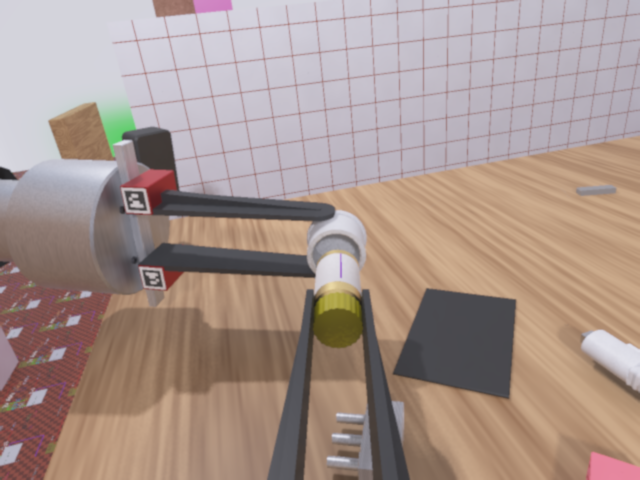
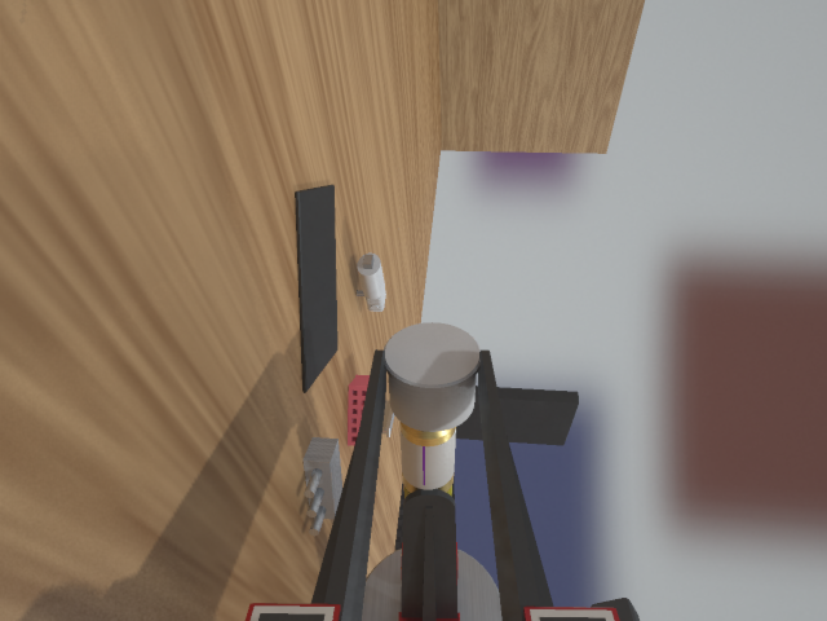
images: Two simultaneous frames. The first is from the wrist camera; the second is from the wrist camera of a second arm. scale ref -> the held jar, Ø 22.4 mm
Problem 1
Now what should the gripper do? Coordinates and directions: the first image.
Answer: Move the held jar 2 mm nearer to the camera. Then slide it straight in.
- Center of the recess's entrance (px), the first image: (336, 256)
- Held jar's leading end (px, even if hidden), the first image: (337, 266)
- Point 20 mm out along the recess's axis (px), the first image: (336, 274)
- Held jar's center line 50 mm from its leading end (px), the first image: (337, 323)
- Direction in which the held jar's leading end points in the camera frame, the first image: [0.02, -0.44, 0.90]
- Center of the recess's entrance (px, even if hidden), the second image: (432, 399)
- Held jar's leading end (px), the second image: (427, 413)
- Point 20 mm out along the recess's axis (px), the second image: (432, 434)
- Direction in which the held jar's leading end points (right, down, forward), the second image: [-0.01, -0.80, -0.60]
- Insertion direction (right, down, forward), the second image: [-0.01, -0.80, -0.60]
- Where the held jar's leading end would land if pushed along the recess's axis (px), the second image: (427, 397)
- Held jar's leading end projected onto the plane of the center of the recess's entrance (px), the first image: (337, 258)
